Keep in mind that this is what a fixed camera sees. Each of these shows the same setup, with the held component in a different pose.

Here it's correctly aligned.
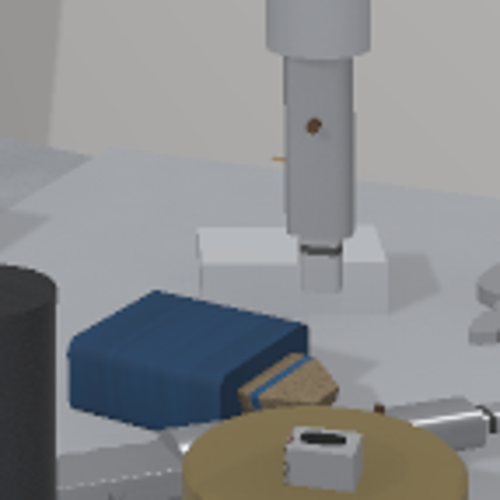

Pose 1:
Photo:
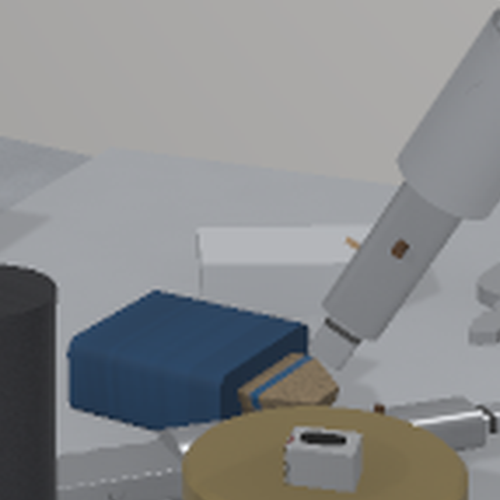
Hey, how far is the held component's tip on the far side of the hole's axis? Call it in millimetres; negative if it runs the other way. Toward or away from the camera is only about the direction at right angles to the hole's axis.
4.3
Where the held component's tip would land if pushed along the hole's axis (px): (326, 427)
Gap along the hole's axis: 12.6 mm

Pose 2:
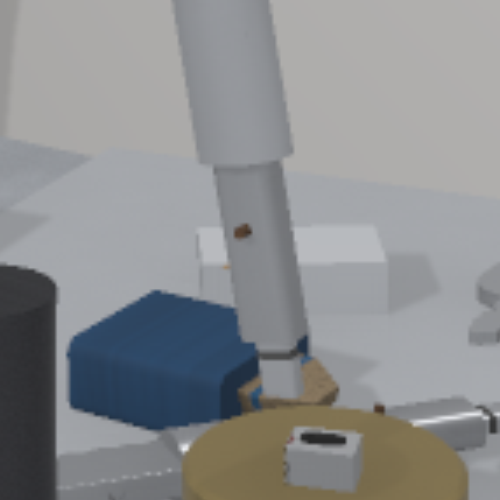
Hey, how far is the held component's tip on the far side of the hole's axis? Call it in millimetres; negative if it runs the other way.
2.8
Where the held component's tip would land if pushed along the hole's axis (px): (285, 430)
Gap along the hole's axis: 6.4 mm

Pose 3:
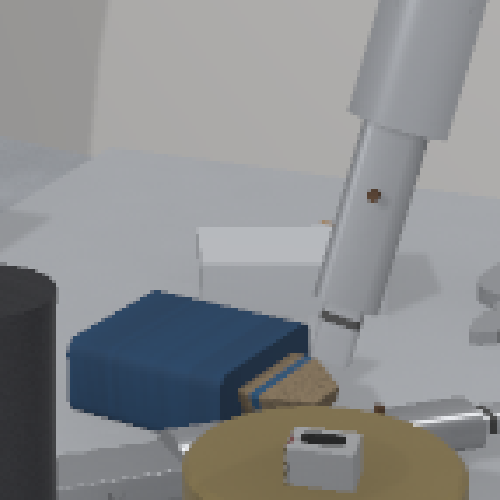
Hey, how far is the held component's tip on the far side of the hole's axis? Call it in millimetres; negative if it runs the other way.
0.9
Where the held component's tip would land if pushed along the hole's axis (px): (330, 436)
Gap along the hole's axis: 13.2 mm

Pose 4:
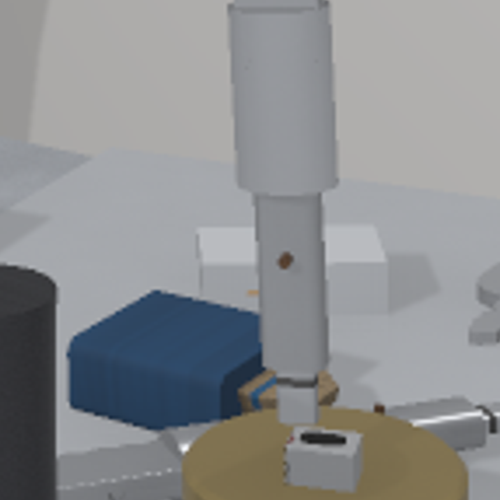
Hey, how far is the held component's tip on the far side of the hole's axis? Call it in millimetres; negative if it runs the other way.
1.3
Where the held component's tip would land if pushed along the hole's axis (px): (299, 434)
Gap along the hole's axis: 2.5 mm

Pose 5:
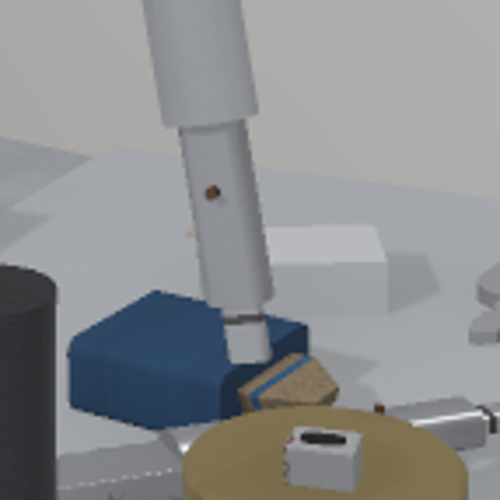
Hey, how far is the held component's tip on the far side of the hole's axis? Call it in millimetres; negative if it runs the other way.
1.9
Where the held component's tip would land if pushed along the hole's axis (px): (252, 432)
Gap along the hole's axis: 12.5 mm
